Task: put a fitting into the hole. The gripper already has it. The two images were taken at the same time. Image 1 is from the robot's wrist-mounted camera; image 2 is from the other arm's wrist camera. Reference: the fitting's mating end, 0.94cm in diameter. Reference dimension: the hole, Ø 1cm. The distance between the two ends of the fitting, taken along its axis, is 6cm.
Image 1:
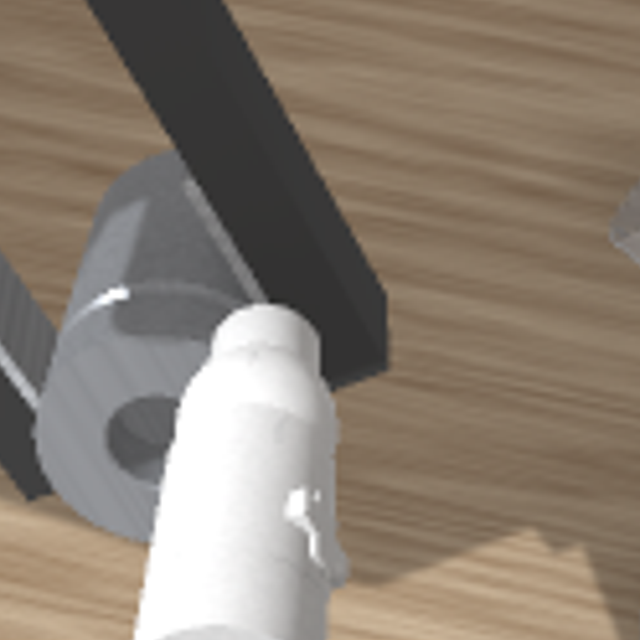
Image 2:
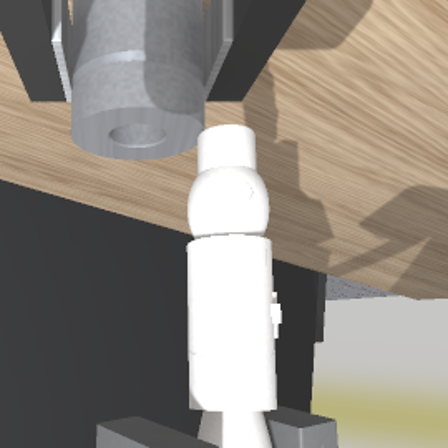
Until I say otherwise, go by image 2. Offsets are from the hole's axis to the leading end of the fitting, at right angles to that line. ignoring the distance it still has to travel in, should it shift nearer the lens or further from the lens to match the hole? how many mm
further from the lens, 5.1 mm

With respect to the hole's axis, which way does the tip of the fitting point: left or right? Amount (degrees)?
0°

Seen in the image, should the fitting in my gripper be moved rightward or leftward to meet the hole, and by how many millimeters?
Leftward, 14.9 mm
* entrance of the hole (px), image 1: [160, 443]
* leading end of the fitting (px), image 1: [266, 349]
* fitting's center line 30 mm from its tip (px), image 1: [239, 567]
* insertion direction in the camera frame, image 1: [0.12, -0.60, 0.79]
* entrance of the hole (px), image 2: [137, 136]
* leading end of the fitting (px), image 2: [226, 135]
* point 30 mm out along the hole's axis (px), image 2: [138, 305]
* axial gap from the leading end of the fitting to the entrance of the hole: 2.7 mm
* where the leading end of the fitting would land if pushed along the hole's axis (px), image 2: [225, 120]
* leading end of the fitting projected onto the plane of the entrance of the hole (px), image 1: [268, 333]

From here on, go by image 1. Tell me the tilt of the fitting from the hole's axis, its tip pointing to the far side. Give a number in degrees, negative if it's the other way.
0
